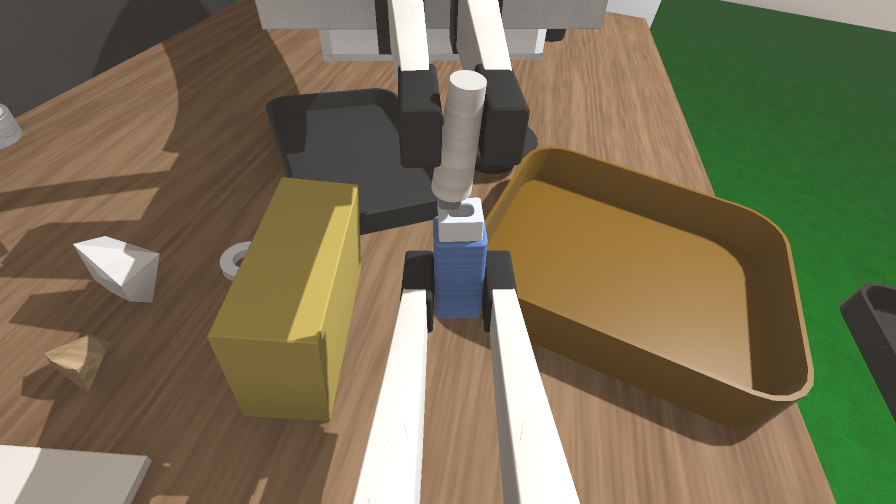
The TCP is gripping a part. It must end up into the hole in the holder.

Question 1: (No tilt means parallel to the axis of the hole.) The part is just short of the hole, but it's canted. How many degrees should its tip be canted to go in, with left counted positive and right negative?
-6°
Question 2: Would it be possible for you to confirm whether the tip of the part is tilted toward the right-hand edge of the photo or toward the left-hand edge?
It is tilted toward the left-hand edge.
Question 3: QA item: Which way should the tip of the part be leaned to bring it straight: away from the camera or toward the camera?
The tip should be leaned 7° toward the camera.
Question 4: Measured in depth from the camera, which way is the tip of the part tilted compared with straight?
Away from the camera
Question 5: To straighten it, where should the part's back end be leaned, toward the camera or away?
It should be leaned away from the camera.
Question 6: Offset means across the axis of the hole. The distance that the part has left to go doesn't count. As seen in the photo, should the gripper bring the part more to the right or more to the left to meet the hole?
It should bring it more to the right.
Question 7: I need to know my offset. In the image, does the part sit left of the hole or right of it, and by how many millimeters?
Left of it, 3.1 mm
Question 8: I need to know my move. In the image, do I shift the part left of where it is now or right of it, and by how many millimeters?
Right of it, 3.1 mm
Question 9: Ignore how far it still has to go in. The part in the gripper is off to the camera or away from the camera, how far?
Away from the camera, 1.7 mm.
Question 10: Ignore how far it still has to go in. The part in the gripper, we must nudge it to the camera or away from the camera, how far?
To the camera, 1.7 mm.
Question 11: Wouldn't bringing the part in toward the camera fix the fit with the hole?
Yes
